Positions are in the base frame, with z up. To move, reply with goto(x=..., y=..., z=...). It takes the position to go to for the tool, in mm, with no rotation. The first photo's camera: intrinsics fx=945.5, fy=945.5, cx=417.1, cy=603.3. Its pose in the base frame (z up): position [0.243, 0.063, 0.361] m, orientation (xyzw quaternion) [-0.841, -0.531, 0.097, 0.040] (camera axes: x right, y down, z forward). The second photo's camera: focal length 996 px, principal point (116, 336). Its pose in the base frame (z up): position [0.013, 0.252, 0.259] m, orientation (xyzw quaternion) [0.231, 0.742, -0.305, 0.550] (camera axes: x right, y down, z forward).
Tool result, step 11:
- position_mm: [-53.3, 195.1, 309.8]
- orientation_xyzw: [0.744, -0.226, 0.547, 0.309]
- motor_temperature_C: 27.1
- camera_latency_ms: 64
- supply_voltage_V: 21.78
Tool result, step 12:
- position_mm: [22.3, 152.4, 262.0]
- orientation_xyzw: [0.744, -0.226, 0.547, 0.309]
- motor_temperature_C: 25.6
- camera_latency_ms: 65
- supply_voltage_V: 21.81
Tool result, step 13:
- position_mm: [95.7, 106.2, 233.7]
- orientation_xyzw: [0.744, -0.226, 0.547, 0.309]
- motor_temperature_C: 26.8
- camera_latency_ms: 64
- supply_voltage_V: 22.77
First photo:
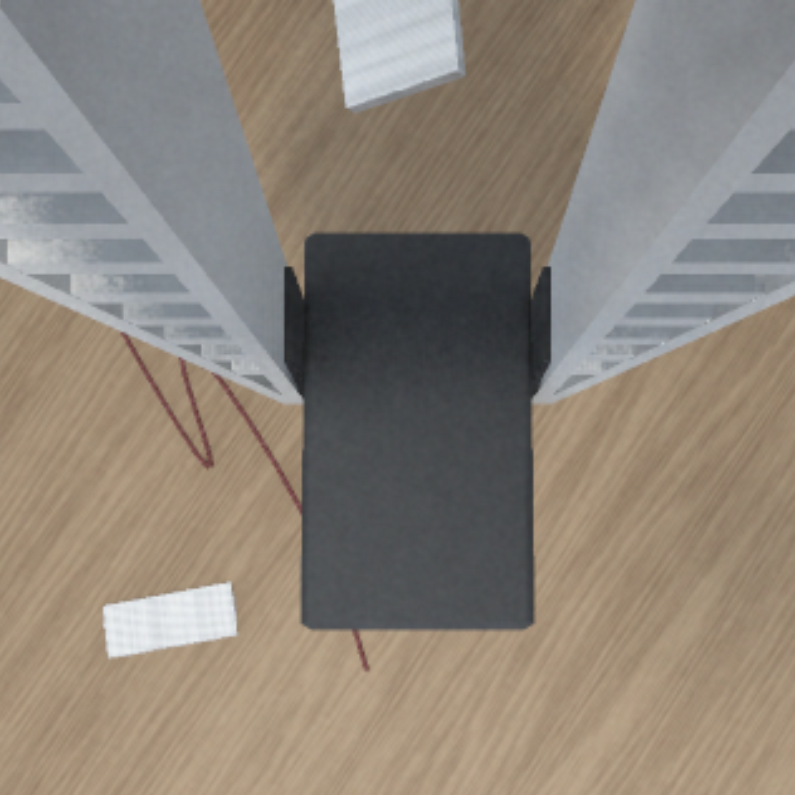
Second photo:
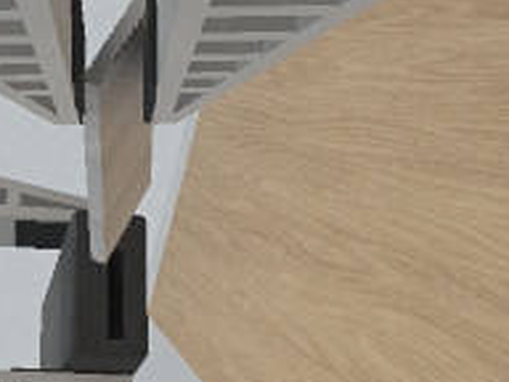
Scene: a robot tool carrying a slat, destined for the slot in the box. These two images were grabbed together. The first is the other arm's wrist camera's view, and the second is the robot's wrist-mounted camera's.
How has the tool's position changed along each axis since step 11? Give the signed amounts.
[149.0, -88.9, -76.1]
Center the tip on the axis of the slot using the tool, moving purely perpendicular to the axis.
goto(x=97.3, y=110.4, z=229.2)
